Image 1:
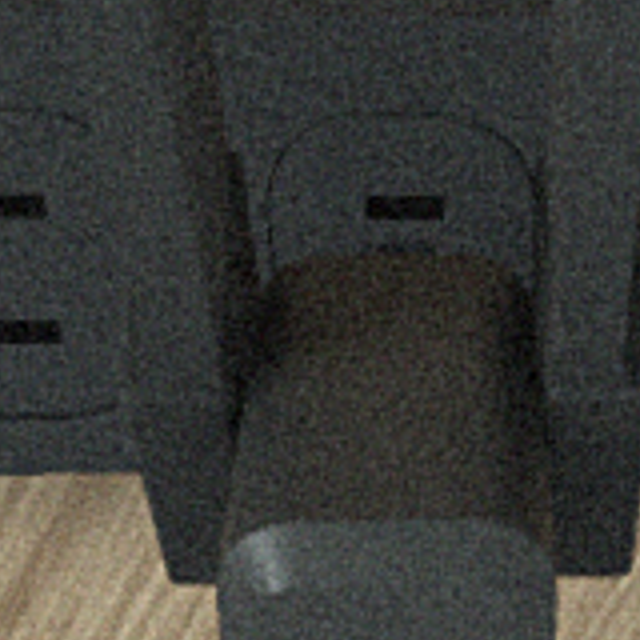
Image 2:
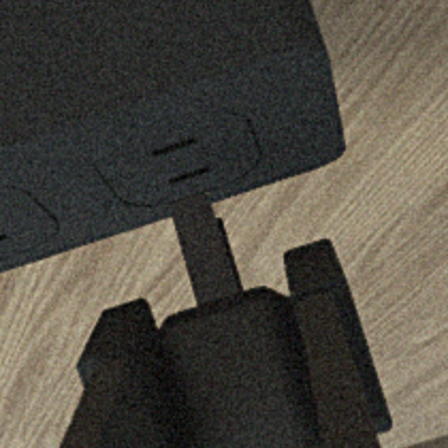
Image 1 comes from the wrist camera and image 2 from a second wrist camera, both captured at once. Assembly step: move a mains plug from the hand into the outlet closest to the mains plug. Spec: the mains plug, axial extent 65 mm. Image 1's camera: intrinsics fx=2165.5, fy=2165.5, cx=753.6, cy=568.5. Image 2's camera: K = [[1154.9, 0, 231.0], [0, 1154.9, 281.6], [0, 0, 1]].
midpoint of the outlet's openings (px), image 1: (406, 270)
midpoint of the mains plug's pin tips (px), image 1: (404, 312)
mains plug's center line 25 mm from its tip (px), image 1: (401, 445)
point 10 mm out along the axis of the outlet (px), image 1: (404, 316)
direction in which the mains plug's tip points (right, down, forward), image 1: [-0.12, -0.54, 0.83]
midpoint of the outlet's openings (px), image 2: (181, 161)
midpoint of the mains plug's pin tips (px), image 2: (195, 210)
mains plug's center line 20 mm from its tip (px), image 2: (230, 327)
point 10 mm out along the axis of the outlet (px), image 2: (198, 217)
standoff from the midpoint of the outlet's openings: 9 mm
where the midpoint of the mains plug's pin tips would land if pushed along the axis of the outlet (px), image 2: (181, 162)
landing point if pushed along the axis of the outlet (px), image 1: (405, 272)
